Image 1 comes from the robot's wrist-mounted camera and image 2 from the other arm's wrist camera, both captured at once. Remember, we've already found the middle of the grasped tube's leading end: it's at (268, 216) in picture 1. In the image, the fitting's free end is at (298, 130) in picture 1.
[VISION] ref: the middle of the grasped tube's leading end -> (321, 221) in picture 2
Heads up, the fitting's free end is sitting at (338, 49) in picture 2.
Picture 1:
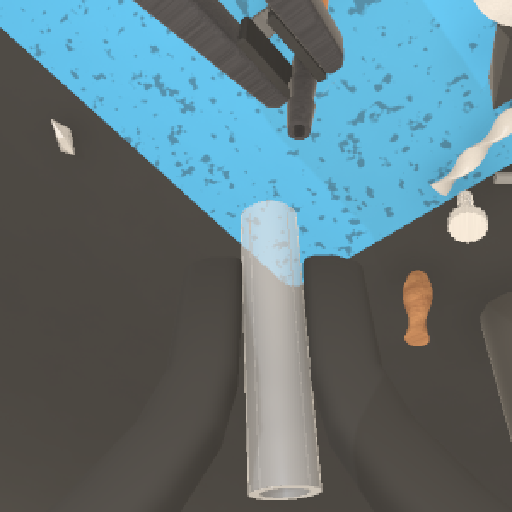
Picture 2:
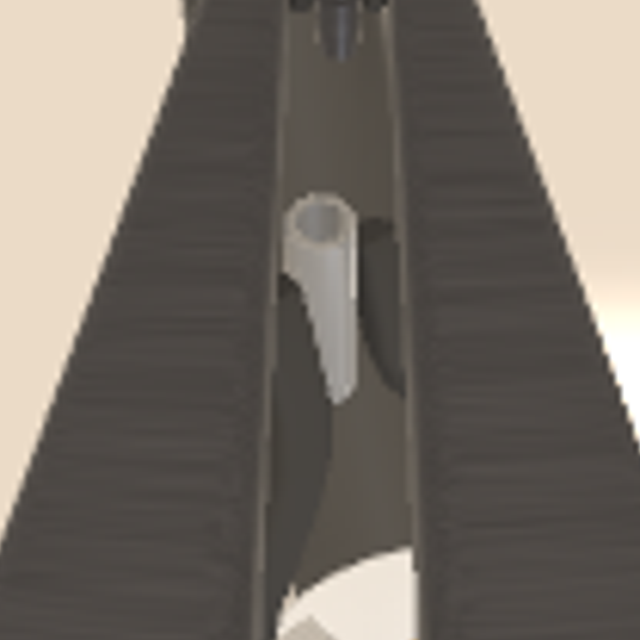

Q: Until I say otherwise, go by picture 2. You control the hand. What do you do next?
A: Swing the grasped tube's back end 13 deg toward the viewer, pivoting on its leading end. Shift the grasped tube 1.9 mm to the right and 2.5 mm away from the viewer. Then slide it straight on.
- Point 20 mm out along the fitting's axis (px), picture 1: (291, 217)
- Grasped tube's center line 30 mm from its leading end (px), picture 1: (282, 441)
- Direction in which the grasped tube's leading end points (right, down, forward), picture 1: [-0.05, -0.83, 0.55]
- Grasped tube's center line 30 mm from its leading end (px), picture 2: (322, 359)
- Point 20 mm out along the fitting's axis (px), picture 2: (338, 199)
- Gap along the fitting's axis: 21.0 mm
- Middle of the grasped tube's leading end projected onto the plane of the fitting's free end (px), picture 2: (319, 64)
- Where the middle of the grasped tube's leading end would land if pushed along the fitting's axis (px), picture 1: (280, 125)
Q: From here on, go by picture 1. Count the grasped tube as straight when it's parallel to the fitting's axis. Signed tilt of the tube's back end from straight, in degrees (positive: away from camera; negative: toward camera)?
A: +9°
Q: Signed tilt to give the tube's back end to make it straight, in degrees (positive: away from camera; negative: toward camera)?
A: -9°
